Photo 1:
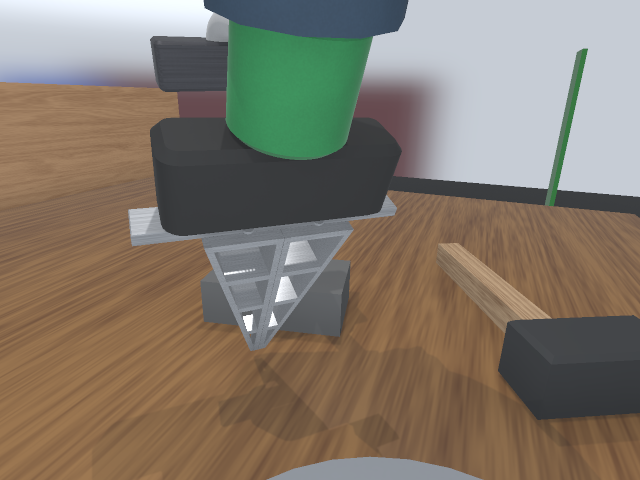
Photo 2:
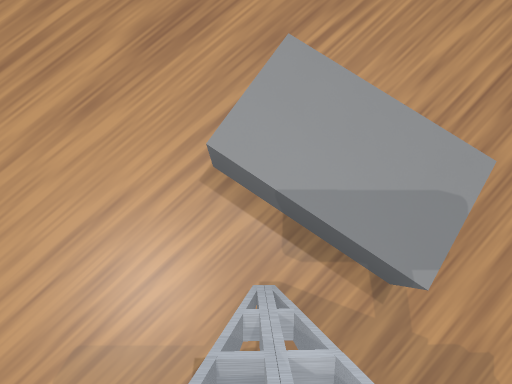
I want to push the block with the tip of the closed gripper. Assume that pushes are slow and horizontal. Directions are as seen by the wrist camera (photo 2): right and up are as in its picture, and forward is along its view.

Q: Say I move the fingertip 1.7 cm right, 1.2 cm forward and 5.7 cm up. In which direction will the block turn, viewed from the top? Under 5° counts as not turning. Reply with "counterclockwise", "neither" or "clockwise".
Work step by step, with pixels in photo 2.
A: The push goes from (263, 290) to (296, 169).
In photo 2, it goes mostly up.
The center of mass is at (341, 164). Projected to the push's height, it's at (336, 168).
The push's line passes left of the center of mass.
Pushing up, left of the center of mass, turns it clockwise.
Answer: clockwise

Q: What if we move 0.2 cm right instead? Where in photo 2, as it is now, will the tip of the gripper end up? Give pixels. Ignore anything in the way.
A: (268, 289)
